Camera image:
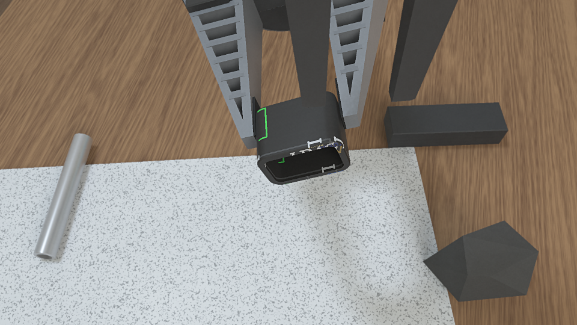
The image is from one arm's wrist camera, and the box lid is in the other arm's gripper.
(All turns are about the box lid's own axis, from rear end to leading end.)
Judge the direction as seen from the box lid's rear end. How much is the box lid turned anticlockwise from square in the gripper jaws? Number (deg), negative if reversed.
-4.4
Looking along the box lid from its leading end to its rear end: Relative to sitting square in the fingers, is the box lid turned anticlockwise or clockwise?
Anticlockwise
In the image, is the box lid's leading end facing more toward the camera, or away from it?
Toward
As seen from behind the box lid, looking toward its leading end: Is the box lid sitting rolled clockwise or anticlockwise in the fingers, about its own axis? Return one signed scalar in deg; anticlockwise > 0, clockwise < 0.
-4.4
